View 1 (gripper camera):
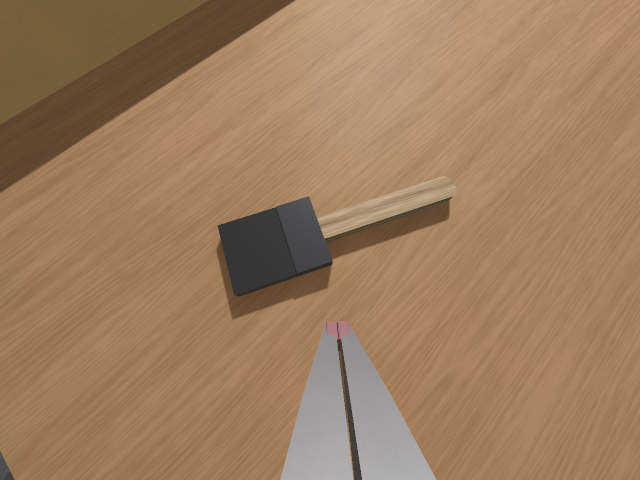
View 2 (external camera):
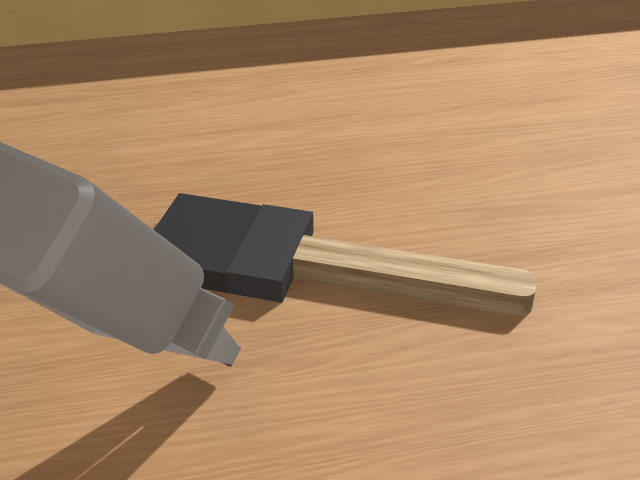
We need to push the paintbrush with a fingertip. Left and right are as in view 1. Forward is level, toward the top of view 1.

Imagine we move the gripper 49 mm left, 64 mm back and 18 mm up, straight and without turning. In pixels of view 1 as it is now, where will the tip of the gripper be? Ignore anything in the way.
[247, 457]

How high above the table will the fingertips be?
27 mm

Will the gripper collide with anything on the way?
No.

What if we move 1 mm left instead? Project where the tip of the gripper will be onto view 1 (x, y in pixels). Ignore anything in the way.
[334, 327]

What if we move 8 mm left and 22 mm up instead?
[325, 328]

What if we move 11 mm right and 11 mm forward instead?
[352, 310]
